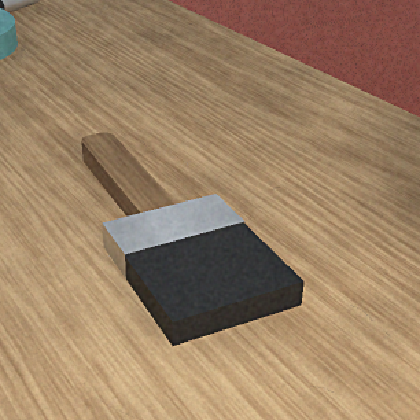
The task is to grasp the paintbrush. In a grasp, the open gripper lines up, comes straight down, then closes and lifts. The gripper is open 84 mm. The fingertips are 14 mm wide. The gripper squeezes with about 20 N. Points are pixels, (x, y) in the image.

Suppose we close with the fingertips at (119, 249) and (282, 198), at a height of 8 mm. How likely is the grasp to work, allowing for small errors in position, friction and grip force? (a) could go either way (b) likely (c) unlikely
a
